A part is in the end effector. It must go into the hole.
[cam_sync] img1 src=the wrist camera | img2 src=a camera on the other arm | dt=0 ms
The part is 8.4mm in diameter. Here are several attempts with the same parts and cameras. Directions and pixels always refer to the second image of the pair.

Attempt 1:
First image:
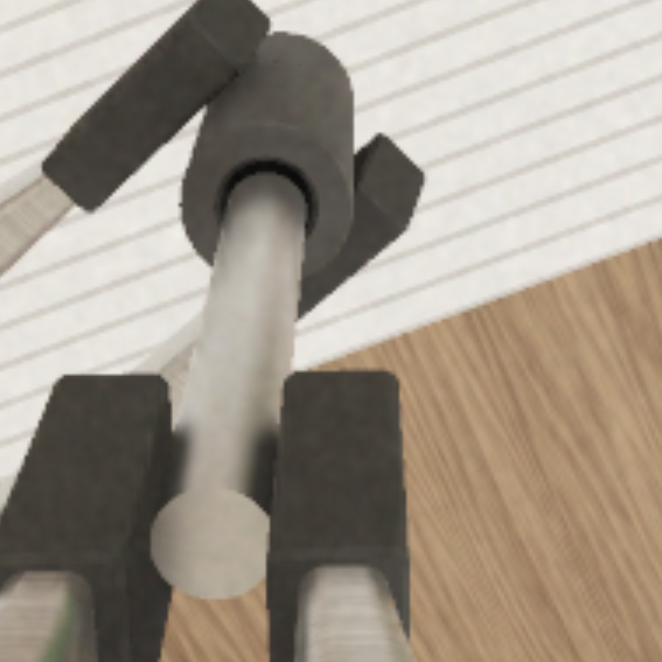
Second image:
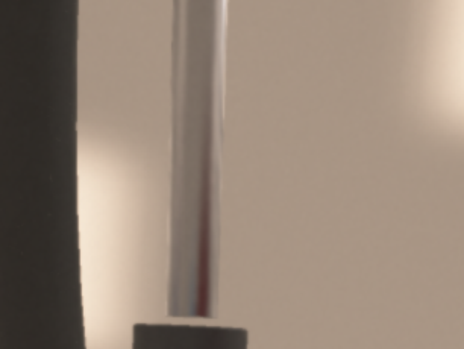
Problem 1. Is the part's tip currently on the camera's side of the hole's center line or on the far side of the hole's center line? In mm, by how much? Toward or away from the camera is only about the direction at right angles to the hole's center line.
0.0 mm
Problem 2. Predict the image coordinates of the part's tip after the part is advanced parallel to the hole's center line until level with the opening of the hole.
(191, 326)

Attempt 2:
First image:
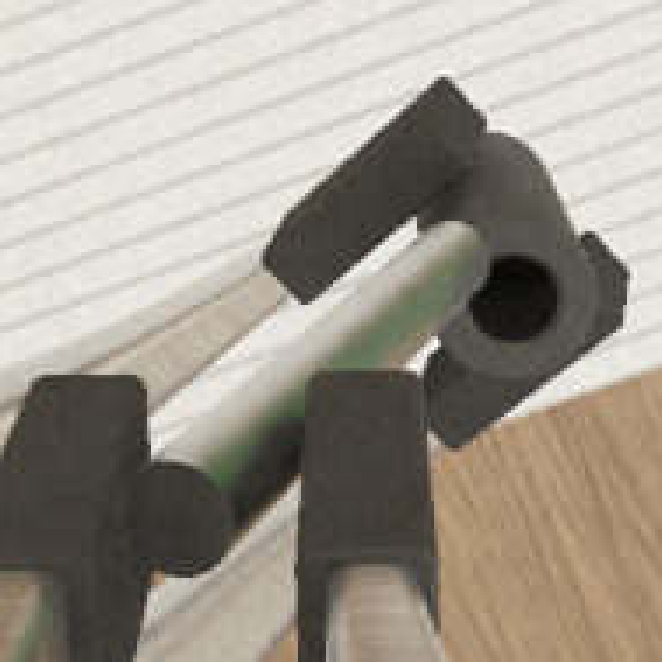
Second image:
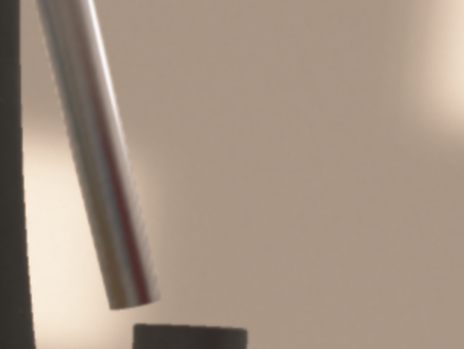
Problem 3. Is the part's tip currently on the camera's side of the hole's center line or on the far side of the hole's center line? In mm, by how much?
Camera's side, 0.2 mm
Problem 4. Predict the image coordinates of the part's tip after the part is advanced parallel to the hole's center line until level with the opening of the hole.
(135, 323)

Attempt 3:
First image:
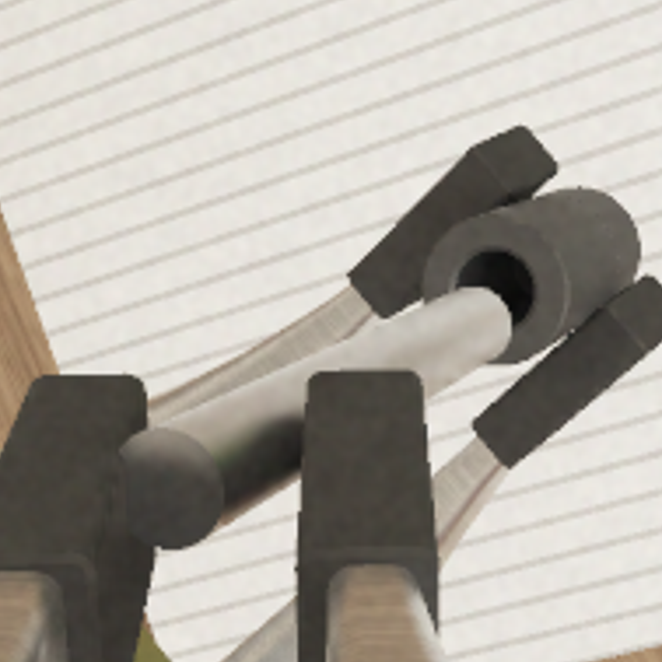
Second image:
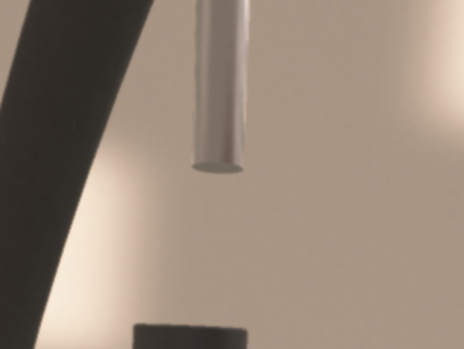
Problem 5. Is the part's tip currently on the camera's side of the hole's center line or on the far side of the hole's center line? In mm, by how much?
Far side, 3.0 mm
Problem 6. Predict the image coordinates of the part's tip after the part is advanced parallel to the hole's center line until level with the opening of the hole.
(212, 327)

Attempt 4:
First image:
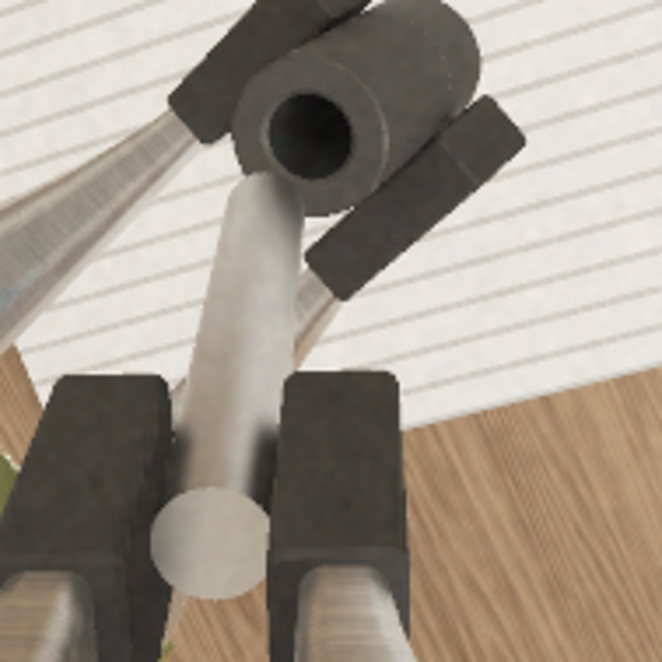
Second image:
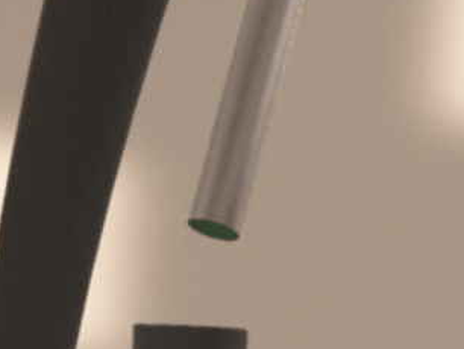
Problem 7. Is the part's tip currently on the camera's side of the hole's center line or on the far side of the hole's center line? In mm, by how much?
Camera's side, 3.3 mm
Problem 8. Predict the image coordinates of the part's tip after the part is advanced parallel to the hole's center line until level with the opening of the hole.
(210, 326)
